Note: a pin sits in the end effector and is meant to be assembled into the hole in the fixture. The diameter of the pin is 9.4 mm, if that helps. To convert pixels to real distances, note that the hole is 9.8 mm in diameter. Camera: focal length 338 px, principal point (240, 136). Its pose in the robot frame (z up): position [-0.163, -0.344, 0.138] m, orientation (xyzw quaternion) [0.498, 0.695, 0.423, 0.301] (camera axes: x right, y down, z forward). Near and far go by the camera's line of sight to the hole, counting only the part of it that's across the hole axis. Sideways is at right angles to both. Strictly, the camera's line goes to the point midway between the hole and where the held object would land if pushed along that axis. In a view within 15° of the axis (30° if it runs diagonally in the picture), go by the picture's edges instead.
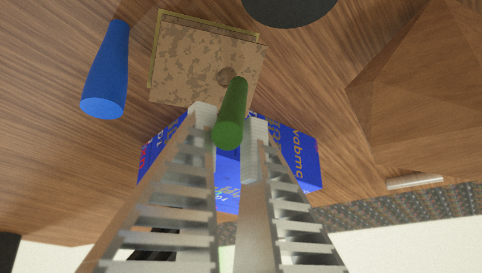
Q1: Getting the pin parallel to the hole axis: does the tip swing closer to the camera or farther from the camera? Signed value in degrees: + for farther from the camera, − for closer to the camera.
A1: -12

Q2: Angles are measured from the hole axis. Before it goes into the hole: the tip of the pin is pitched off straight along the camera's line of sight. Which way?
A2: Away from the lens

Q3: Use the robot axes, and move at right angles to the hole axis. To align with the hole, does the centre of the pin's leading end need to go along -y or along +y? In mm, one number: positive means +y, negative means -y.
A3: -4.5

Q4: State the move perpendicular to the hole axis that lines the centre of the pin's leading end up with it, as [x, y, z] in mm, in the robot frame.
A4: [-0.4, -4.5, -0.3]

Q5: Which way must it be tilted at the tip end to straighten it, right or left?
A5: left

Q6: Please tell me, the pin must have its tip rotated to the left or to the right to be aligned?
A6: To the left.

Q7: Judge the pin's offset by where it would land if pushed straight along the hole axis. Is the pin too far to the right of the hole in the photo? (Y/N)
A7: Y

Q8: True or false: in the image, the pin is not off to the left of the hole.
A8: True

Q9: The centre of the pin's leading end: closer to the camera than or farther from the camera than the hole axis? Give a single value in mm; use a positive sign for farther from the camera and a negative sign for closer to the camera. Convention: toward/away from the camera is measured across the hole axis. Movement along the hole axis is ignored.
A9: 3.4

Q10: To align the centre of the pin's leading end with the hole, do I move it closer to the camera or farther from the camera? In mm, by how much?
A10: Closer, 3.4 mm
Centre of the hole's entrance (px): (226, 77)
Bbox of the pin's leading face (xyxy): [228, 76, 248, 95]
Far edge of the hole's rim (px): (231, 85)
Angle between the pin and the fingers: 46 degrees
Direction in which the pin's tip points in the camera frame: [0.04, -0.36, 0.93]
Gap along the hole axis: 9.2 mm
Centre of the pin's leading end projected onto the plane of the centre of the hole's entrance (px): (235, 80)
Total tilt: 15 degrees
